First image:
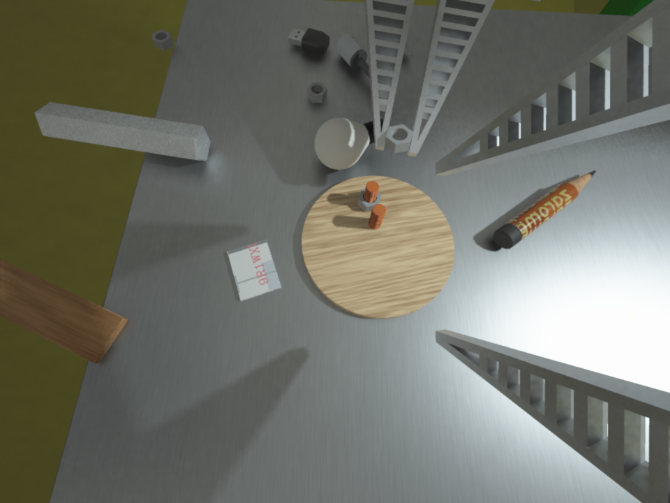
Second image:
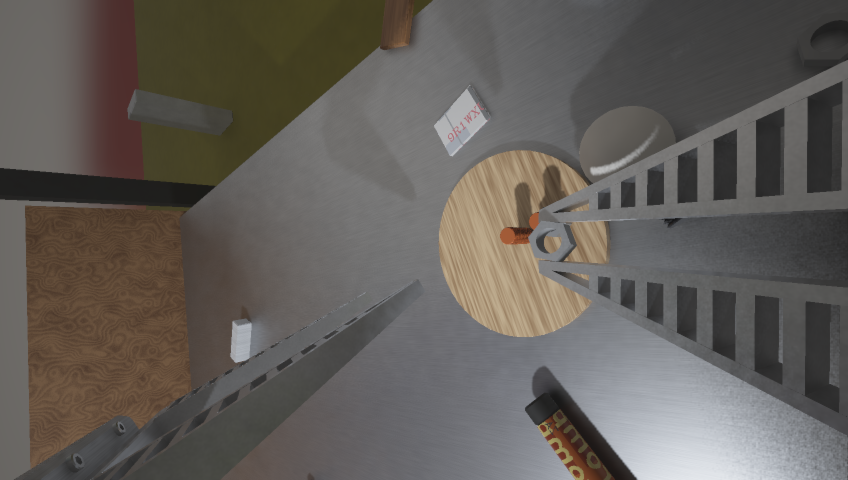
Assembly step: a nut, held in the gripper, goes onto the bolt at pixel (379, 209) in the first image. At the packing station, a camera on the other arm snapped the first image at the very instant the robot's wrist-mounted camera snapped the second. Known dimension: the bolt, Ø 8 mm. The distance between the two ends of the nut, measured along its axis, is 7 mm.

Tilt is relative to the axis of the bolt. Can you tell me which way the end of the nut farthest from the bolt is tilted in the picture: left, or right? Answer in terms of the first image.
Left
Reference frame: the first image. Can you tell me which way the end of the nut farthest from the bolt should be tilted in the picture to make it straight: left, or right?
Right
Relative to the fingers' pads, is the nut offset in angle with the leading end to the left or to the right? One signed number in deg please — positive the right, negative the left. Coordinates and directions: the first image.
+5.5
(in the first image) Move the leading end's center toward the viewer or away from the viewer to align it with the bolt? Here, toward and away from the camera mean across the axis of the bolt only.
Toward
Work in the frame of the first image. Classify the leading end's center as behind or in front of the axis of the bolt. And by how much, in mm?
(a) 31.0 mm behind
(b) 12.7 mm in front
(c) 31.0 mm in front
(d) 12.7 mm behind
a
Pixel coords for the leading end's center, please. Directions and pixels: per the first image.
[397, 143]
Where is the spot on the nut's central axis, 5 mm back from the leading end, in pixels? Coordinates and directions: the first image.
[399, 136]
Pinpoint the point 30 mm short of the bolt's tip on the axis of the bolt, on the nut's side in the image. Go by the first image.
[390, 179]
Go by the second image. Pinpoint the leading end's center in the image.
[555, 242]
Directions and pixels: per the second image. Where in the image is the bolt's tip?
[507, 235]
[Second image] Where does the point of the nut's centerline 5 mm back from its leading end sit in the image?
[550, 241]
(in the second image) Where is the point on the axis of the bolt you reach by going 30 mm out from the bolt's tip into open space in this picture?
[467, 236]
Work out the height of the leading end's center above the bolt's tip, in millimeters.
19.7 mm
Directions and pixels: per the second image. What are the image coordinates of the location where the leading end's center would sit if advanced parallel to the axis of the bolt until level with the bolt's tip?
[577, 241]
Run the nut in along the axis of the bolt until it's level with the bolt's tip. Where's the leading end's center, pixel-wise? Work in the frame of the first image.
[390, 165]
